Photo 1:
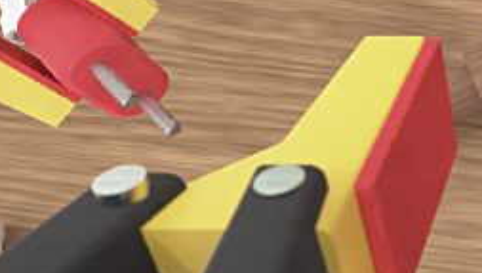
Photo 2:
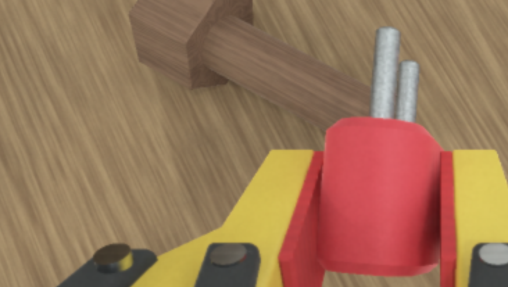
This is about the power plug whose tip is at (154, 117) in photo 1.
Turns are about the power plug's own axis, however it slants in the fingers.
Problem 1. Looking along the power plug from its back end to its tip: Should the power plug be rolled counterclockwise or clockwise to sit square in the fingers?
Clockwise
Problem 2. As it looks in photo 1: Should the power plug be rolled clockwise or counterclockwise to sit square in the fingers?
Counterclockwise
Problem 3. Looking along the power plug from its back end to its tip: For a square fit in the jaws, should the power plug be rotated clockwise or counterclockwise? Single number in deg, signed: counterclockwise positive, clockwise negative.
-8
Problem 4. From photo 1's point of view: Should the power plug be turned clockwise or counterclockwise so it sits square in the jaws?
Counterclockwise
